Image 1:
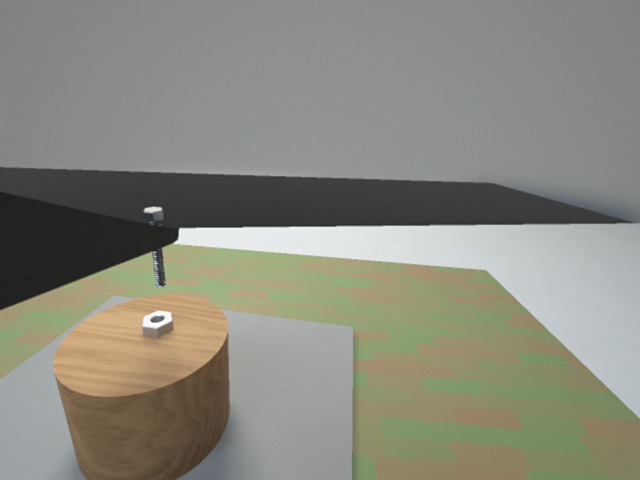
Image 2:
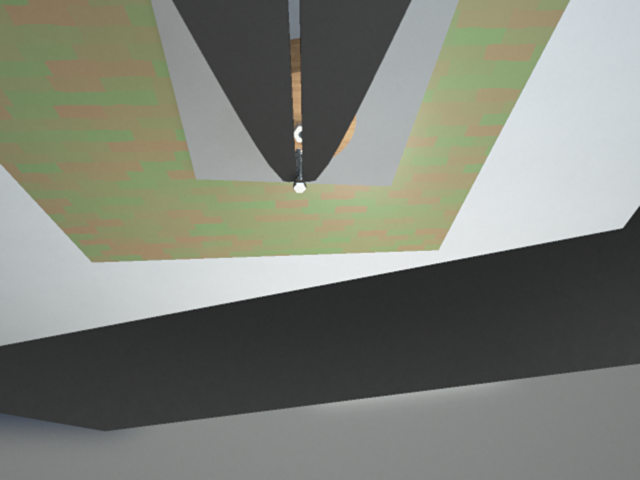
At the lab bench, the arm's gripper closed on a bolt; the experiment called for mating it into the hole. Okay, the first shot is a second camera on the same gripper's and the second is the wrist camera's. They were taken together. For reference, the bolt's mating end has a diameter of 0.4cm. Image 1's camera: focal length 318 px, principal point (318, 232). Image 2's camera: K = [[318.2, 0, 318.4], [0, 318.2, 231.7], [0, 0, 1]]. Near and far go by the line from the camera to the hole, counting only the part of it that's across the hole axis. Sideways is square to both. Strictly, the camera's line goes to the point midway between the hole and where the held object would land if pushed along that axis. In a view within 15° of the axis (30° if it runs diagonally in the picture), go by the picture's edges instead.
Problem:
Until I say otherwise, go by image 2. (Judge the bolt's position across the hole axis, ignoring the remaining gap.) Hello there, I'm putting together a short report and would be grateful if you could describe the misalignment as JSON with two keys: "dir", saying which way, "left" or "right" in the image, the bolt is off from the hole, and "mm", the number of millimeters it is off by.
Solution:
{"dir": "left", "mm": 3}
